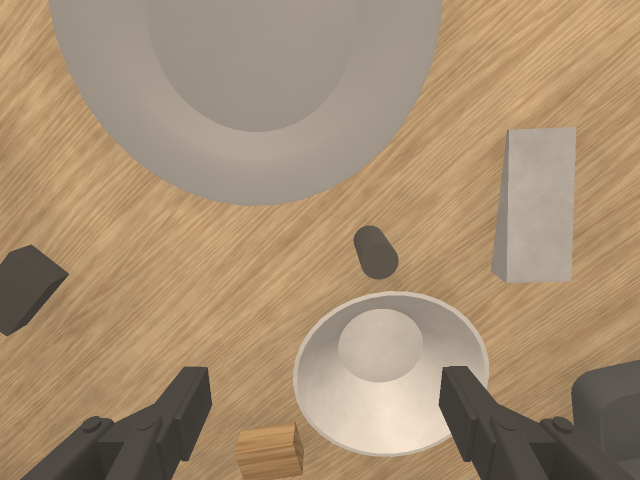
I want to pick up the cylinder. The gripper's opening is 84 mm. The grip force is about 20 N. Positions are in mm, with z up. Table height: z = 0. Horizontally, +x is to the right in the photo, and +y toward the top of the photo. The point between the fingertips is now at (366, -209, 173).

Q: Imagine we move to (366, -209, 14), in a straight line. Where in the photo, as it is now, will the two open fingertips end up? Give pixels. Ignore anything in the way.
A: (273, 252) and (374, 251)

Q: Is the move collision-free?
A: No

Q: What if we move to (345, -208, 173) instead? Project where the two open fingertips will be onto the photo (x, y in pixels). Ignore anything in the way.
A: (155, 383) and (385, 383)

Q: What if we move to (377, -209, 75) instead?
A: (276, 281) and (405, 280)

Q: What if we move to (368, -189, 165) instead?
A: (217, 324) and (443, 324)
